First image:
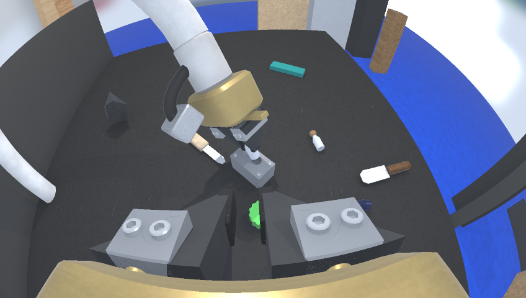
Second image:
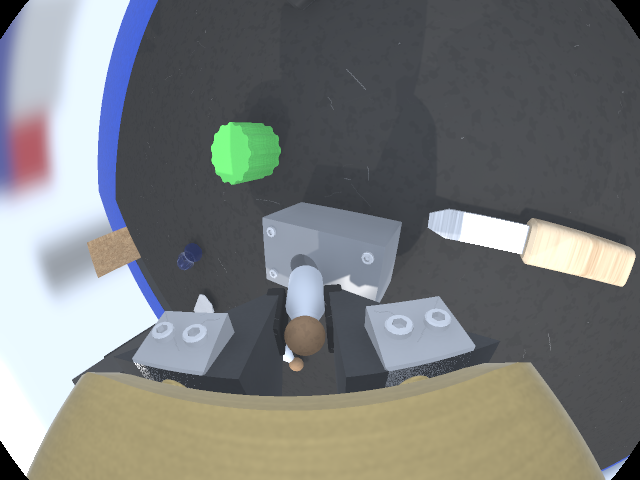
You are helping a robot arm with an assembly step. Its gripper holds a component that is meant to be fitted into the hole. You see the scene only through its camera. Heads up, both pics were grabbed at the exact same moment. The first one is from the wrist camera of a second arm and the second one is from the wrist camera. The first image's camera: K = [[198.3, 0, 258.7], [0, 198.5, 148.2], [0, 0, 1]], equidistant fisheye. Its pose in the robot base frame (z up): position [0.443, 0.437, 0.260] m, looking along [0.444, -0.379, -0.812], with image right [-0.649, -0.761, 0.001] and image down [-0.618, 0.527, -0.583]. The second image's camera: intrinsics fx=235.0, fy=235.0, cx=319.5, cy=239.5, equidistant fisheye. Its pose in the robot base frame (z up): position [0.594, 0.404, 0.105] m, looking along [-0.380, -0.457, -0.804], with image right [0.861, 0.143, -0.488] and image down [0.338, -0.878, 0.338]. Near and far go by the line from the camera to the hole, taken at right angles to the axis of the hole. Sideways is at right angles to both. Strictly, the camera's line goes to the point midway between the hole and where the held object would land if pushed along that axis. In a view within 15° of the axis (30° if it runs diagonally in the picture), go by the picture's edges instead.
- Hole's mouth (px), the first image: [256, 160]
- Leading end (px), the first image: [255, 156]
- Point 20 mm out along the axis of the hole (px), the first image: [256, 152]
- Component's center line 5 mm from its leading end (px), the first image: [253, 153]
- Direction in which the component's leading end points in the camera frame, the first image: [0.41, 0.76, 0.50]
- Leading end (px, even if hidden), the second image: [305, 279]
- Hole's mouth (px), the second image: [304, 269]
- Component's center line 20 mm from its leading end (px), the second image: [305, 309]
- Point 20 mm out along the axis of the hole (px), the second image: [274, 292]
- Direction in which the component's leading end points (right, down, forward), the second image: [-0.04, -0.37, 0.93]
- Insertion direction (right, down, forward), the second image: [0.49, -0.34, 0.80]
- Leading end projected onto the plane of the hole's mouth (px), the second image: [310, 275]
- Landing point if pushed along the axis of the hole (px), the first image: [255, 158]
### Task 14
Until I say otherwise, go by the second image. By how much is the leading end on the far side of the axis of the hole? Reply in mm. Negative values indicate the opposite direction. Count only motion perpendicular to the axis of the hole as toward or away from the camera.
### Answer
-0.8
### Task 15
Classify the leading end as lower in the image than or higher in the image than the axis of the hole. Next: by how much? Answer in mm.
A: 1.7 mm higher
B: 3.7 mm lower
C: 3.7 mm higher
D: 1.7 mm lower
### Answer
B
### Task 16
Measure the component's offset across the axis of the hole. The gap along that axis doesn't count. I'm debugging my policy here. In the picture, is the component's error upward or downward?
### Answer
Downward
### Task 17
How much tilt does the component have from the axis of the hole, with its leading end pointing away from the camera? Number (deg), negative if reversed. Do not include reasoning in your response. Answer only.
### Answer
23.2
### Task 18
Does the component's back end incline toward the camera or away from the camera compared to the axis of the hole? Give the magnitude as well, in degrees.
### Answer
Toward, 23.2°
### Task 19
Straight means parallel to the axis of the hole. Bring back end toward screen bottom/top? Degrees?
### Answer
Toward screen top, 22.1°
